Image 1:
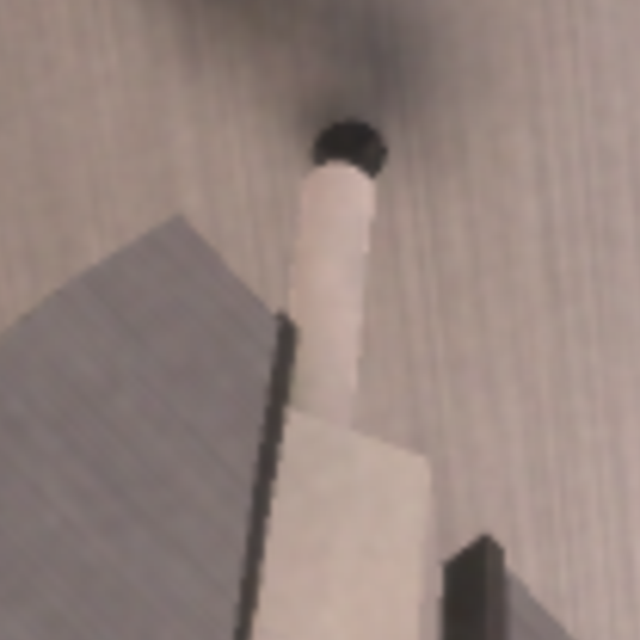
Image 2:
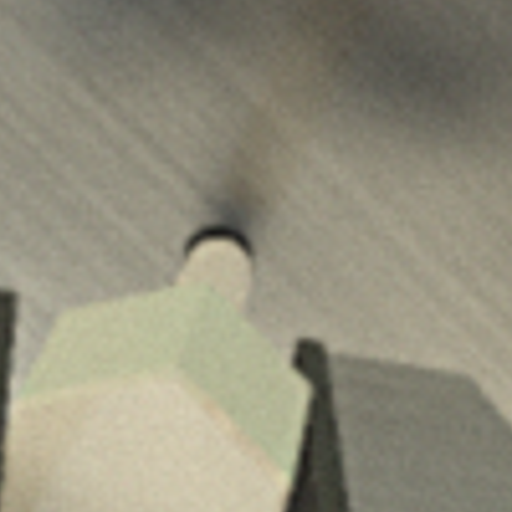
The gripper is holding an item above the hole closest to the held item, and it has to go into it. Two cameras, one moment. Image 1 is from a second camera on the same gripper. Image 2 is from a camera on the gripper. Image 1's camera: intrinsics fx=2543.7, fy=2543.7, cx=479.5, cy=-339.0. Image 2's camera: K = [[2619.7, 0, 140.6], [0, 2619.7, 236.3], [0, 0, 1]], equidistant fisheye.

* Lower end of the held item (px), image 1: (338,191)
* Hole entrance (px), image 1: (349,153)
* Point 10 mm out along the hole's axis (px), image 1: (360,239)
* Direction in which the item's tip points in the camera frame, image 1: [0.02, -0.45, 0.89]
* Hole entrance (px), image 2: (218,258)
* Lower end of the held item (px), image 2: (218,272)
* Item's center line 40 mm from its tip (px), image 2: (137,498)
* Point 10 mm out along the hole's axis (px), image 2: (197,328)
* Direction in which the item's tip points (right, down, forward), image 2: [0.13, -0.27, 0.95]
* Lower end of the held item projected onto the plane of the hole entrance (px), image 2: (226,246)
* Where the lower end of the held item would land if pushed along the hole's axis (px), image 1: (334,159)
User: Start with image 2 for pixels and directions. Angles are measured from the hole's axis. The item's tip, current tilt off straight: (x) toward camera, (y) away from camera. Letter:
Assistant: y
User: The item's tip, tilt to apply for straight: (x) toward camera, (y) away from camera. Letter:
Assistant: x
